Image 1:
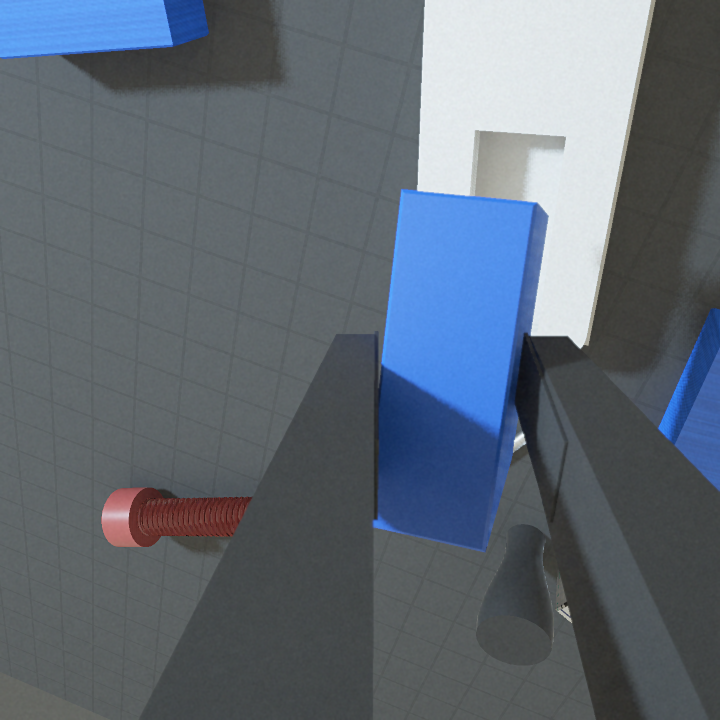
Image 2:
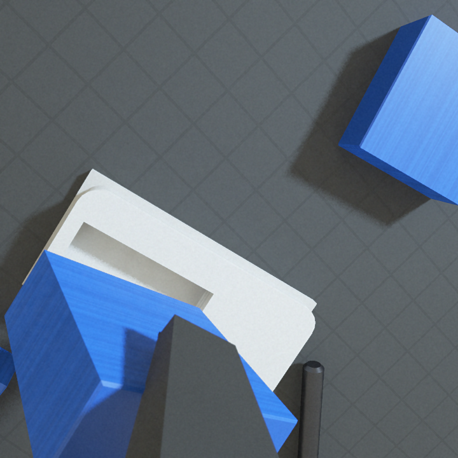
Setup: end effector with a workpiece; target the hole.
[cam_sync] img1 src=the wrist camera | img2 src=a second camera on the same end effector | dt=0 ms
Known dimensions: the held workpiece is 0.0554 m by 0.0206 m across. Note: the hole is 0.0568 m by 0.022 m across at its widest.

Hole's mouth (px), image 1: (507, 241)
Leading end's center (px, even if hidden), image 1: (484, 333)
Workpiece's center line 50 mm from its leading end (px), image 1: (448, 370)
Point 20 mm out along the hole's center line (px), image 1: (498, 273)
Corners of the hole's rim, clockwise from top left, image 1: (474, 129), (566, 136), (536, 339), (458, 328)
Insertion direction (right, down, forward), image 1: [0.28, -0.51, 0.81]
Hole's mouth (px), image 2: (136, 283)
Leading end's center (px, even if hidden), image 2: (113, 310)
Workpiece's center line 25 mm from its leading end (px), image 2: (142, 360)
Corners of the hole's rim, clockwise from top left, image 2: (83, 221), (213, 293), (184, 339), (52, 272)
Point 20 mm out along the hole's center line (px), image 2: (135, 303)
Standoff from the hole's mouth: 36.2 mm
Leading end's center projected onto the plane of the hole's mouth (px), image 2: (119, 272)
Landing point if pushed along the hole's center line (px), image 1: (502, 268)
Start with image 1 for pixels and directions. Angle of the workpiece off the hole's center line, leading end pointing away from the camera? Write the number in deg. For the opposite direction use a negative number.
22
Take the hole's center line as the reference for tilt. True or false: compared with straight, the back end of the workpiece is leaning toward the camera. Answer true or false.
true
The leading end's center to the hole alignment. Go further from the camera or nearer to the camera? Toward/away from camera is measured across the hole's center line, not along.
Nearer
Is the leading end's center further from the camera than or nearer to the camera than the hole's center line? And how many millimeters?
Further, 7.8 mm
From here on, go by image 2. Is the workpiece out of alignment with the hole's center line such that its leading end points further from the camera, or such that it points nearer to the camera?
Nearer
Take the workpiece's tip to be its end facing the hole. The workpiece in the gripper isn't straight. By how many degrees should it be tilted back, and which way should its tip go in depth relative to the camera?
9°, tip away from the camera
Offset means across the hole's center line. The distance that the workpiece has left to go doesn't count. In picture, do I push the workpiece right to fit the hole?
Yes
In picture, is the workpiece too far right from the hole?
No
